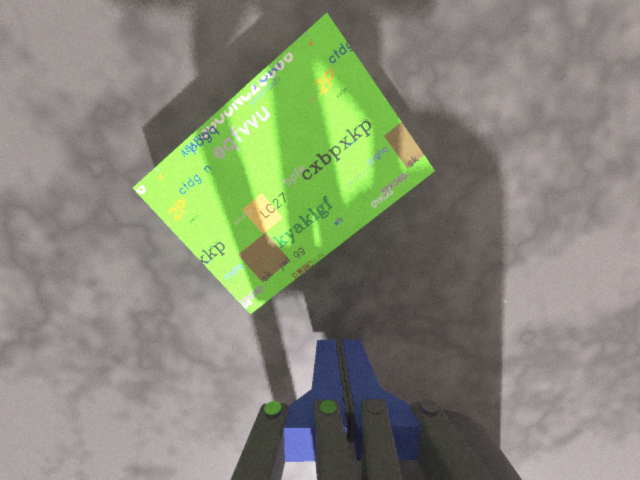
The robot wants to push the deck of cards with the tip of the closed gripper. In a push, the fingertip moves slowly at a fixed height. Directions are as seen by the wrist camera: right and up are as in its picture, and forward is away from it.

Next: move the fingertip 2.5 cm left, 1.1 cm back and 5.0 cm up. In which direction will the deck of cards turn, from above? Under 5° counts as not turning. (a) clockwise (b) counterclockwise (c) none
a

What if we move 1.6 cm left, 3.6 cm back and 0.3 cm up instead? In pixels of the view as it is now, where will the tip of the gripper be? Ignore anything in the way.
(289, 393)
